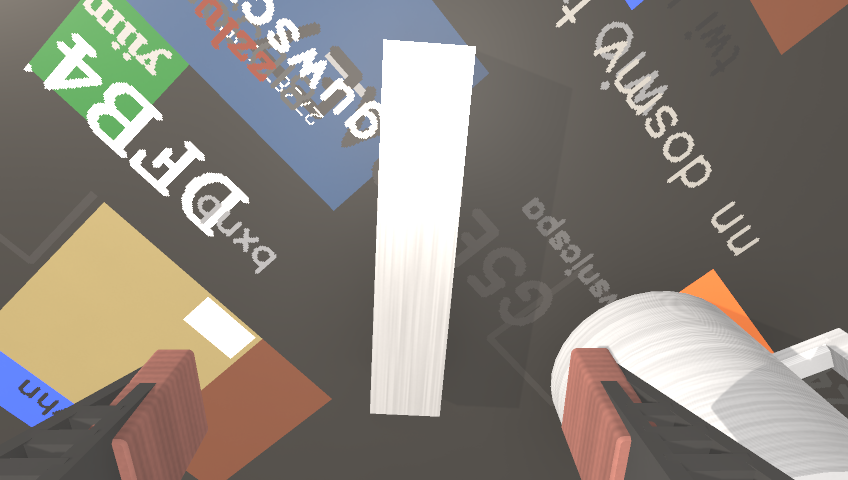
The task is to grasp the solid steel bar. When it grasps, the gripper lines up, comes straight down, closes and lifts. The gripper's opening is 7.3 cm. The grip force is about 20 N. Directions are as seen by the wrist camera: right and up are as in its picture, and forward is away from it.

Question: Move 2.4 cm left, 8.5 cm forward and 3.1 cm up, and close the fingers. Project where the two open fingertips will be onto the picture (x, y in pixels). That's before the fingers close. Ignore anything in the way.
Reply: (241, 237) and (437, 237)

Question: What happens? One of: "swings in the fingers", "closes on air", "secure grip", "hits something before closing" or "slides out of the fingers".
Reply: hits something before closing

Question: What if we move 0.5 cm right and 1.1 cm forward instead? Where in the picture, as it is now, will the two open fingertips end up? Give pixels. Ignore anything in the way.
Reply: (247, 376) and (574, 374)

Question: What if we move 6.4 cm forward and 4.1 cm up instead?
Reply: (288, 206) and (510, 206)

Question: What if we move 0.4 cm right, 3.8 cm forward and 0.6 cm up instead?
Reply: (279, 327) and (543, 326)

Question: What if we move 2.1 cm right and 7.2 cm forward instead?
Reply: (354, 327) and (565, 327)

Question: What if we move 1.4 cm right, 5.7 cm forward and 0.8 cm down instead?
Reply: (328, 360) and (559, 359)

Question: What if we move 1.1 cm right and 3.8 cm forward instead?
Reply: (301, 347) and (564, 347)

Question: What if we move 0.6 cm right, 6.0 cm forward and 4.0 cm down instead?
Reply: (304, 458) and (531, 456)

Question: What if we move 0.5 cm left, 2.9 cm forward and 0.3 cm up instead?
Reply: (233, 343) and (515, 342)
